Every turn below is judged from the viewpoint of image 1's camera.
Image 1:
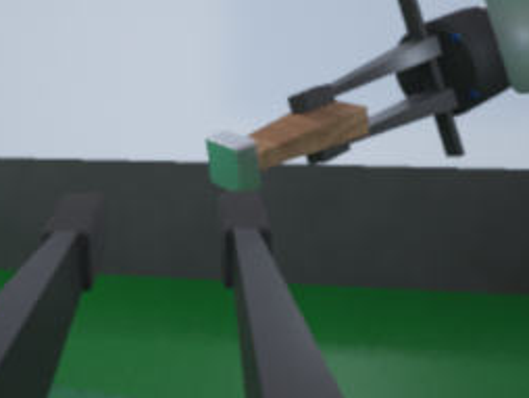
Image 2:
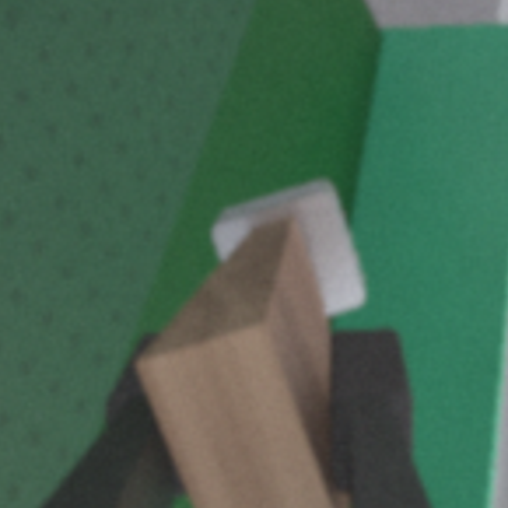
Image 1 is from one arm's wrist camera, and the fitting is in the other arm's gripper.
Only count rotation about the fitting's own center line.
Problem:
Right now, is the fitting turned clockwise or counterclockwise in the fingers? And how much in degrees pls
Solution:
17 degrees clockwise
